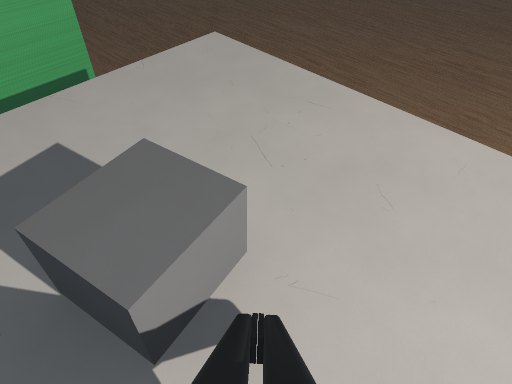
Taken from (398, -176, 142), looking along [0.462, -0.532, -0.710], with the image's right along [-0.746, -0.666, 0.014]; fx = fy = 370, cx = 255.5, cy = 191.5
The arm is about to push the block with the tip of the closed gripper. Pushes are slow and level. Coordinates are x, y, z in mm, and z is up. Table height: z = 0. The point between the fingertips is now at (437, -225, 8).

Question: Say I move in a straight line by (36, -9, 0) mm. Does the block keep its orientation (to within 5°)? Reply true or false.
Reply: false
